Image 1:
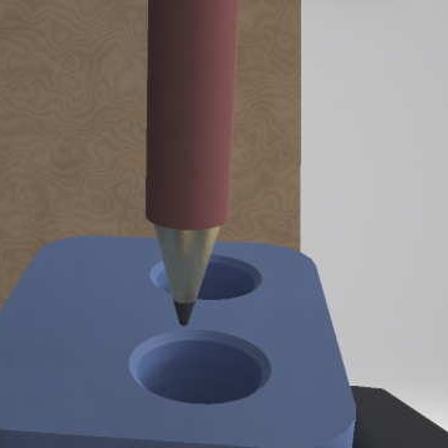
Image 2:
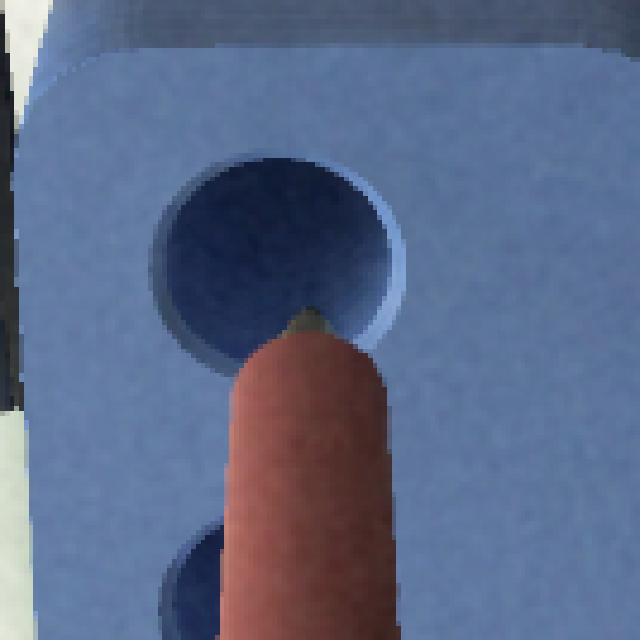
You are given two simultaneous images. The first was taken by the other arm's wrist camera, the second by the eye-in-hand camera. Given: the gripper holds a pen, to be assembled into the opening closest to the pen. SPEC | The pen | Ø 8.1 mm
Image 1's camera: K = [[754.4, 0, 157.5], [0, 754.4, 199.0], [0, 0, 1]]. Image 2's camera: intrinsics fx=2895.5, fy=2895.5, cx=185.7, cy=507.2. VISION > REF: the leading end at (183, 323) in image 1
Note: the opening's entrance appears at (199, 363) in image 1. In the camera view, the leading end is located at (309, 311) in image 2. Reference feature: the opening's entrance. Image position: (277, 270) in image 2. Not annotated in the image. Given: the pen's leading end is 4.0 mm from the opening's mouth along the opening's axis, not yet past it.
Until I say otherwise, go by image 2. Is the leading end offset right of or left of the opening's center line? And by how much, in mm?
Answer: 1.8 mm right

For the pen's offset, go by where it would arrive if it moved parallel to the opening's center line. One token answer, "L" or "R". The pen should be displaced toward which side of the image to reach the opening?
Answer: L

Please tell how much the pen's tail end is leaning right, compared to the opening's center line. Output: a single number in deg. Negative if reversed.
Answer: 0

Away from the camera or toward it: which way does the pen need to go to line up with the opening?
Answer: toward

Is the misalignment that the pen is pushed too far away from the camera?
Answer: Yes
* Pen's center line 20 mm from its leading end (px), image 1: (189, 131)
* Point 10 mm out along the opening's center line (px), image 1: (203, 273)
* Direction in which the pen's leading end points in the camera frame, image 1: [-0.02, 0.95, 0.31]
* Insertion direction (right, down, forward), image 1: [-0.02, 0.95, 0.31]
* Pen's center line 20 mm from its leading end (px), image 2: (309, 476)
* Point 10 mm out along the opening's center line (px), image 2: (276, 343)
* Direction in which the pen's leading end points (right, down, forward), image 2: [0.04, -0.47, 0.88]
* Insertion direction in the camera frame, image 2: [0.04, -0.47, 0.88]
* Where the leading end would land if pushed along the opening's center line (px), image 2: (309, 282)
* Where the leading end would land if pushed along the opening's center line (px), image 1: (182, 358)
